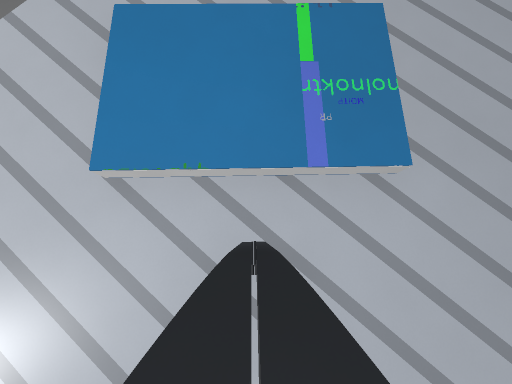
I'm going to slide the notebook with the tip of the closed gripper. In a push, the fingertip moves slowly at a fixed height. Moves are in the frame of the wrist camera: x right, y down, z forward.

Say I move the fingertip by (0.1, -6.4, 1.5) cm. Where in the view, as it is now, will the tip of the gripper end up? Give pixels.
(255, 114)

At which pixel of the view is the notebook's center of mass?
(251, 86)

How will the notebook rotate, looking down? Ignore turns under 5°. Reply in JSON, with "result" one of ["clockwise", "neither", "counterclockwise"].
{"result": "neither"}

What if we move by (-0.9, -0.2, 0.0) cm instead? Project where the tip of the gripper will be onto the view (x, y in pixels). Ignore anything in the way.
(232, 241)
